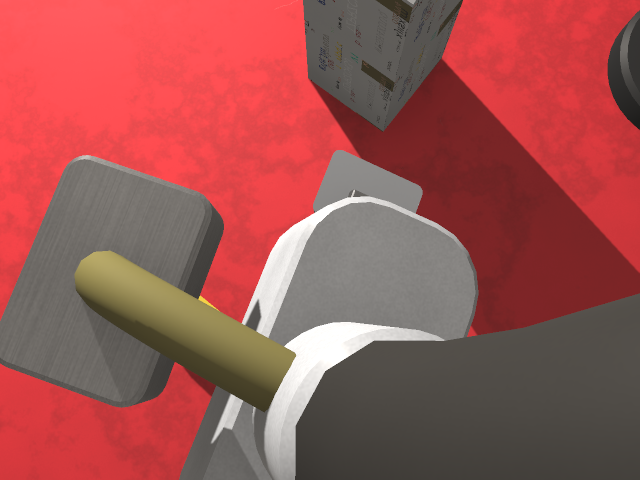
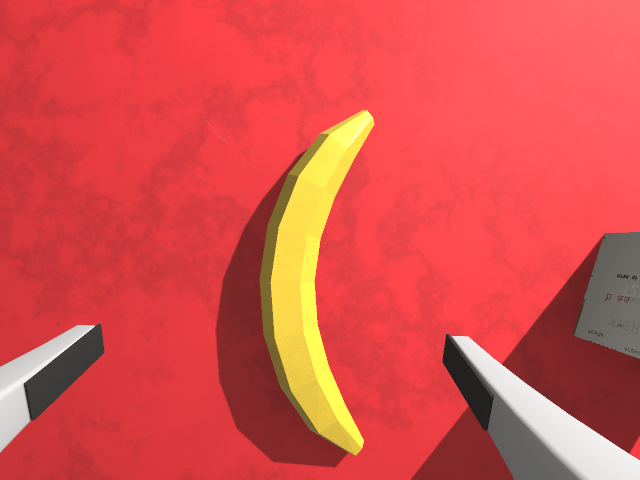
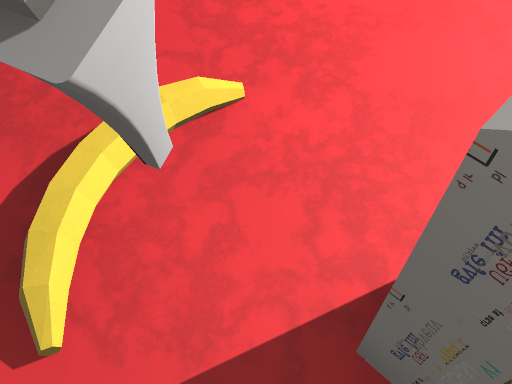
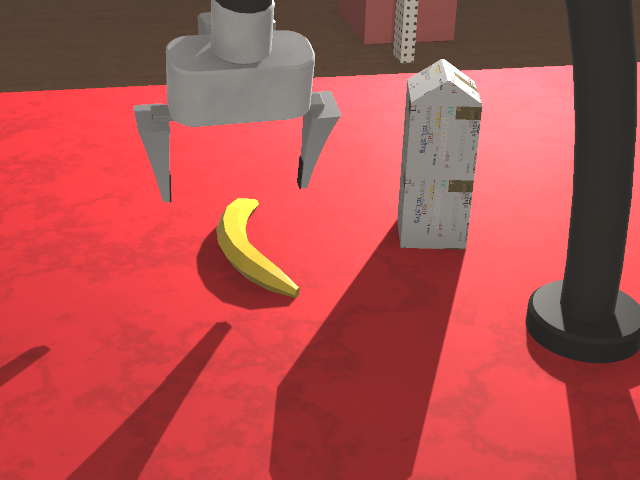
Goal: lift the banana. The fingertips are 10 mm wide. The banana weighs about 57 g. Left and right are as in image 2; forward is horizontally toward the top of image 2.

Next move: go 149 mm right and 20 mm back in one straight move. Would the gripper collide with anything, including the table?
Yes.
